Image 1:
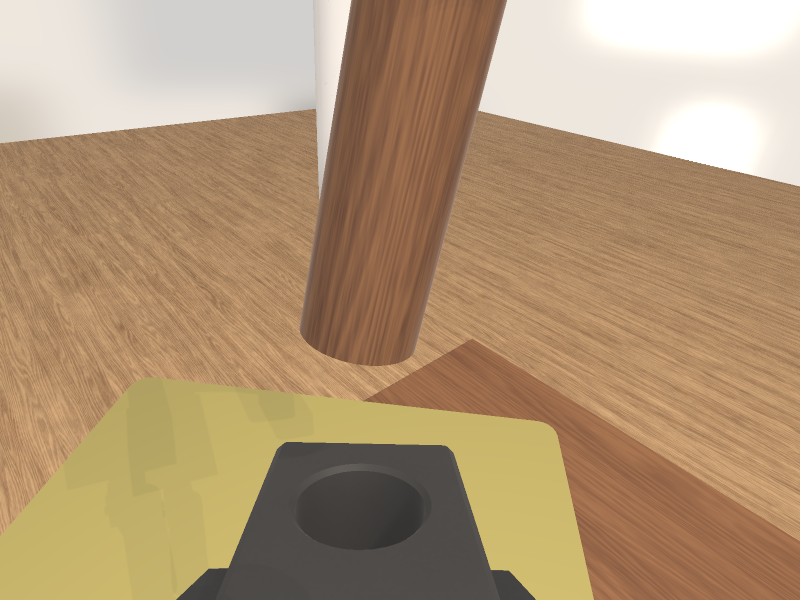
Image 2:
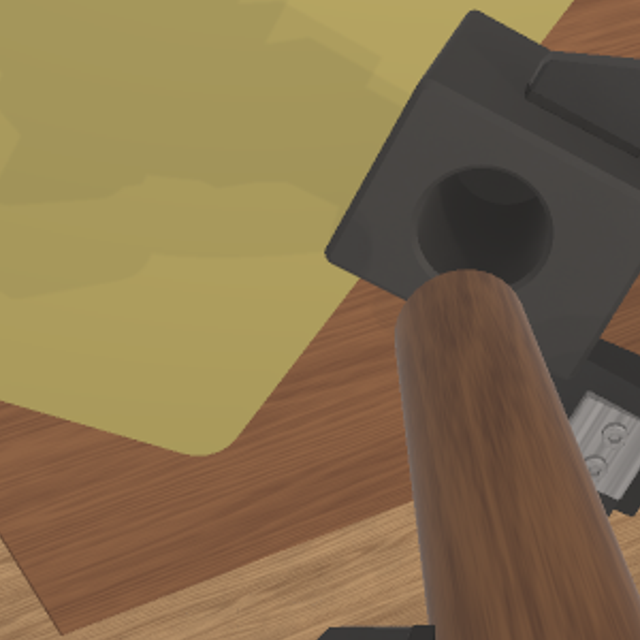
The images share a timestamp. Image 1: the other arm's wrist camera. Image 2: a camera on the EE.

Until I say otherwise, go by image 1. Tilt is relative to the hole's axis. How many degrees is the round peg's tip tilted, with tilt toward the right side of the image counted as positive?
-9°

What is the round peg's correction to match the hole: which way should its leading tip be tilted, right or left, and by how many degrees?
Right, 9 degrees

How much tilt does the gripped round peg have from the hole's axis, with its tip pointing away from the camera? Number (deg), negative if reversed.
12

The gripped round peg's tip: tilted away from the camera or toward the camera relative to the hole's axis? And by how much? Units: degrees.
12° away

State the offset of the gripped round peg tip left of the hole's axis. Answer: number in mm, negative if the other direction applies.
1

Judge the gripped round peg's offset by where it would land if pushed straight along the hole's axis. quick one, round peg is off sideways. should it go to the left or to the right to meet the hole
to the right

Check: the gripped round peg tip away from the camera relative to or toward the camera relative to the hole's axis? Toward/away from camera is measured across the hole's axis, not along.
toward

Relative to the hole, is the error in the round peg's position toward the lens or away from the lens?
Toward the lens

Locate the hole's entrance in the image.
(361, 500)

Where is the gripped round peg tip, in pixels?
(358, 334)

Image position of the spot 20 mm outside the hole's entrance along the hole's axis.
(365, 389)

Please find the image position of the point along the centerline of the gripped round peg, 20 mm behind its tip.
(384, 209)

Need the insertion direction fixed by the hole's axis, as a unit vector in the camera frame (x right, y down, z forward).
[-0.05, 0.98, 0.19]

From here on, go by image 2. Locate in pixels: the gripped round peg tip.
(460, 330)

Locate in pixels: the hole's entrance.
(482, 232)

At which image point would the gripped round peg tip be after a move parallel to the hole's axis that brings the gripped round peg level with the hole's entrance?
(486, 243)

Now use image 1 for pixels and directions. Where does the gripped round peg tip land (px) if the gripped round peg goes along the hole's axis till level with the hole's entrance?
(352, 505)
